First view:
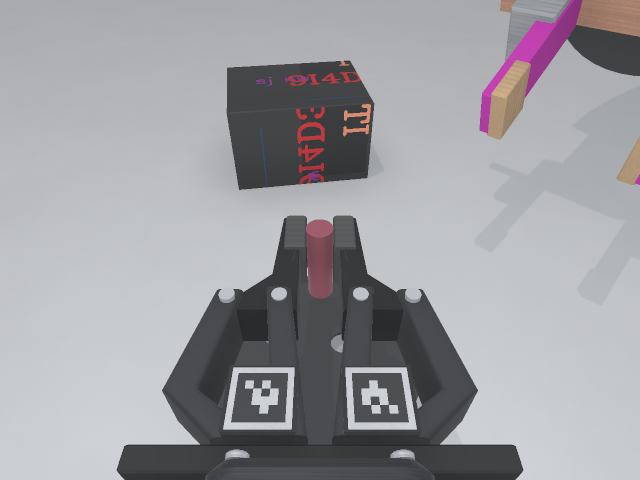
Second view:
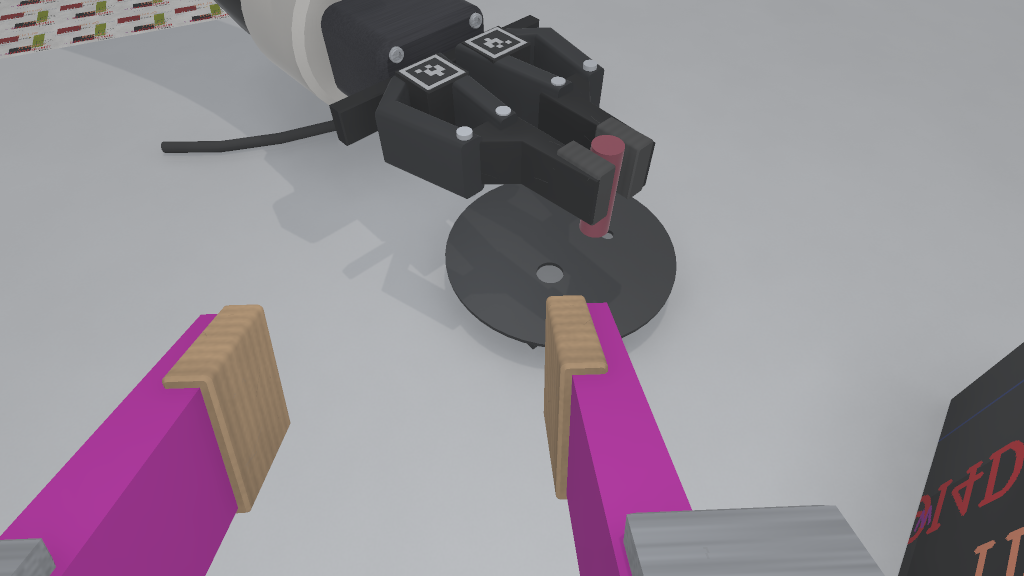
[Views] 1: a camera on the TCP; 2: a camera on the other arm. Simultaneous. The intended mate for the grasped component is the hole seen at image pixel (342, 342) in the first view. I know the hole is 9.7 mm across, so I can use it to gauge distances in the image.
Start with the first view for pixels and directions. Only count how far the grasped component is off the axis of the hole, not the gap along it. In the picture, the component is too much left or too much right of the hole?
Too much left
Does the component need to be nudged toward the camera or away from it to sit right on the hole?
Toward it
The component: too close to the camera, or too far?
Too far
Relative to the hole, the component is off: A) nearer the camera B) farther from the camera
B
